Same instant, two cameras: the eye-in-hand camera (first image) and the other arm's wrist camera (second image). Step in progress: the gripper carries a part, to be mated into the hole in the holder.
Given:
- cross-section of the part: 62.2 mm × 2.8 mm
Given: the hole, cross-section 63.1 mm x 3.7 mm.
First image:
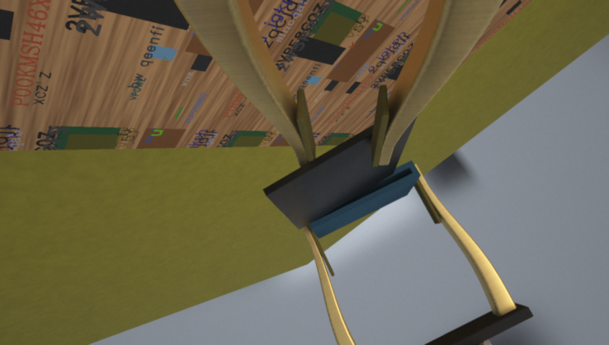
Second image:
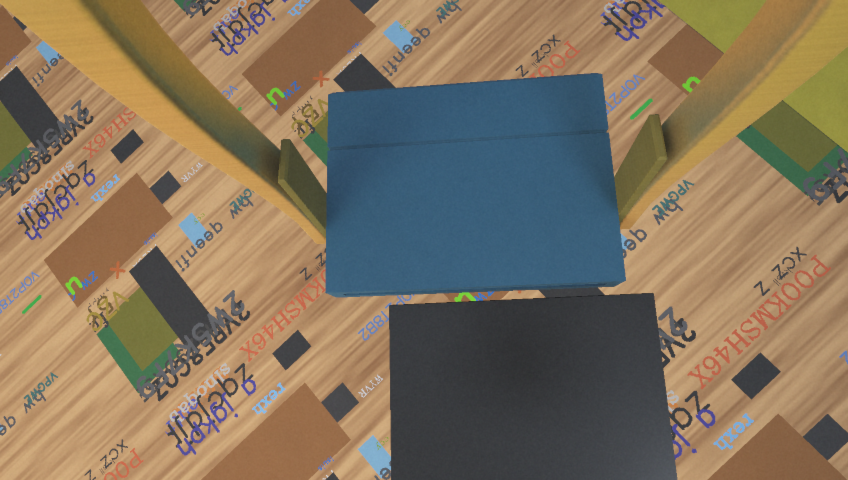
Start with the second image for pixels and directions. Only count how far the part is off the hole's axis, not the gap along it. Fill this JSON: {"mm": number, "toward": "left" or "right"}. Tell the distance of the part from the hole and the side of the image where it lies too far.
{"mm": 10.4, "toward": "right"}
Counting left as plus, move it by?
10.4 mm
